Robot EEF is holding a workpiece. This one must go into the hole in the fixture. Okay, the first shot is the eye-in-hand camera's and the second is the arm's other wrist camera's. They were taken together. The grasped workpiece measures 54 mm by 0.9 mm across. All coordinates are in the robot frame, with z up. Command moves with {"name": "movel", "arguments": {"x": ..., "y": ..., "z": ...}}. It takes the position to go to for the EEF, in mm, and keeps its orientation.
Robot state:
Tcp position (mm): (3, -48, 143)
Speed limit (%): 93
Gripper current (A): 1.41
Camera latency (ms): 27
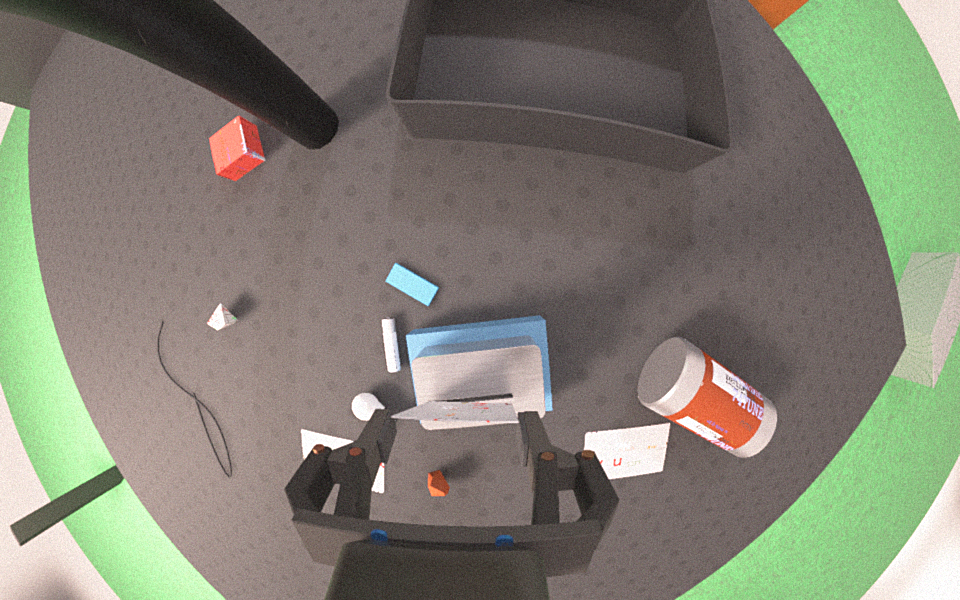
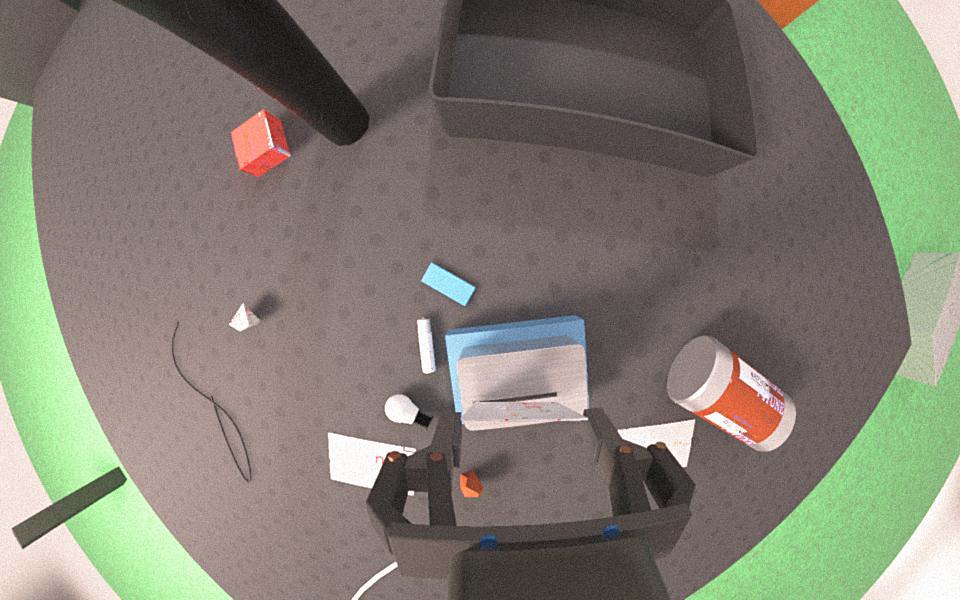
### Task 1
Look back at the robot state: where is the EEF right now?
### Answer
(3, -48, 143)
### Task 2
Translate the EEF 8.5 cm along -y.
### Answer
{"name": "movel", "arguments": {"x": 3, "y": -133, "z": 143}}
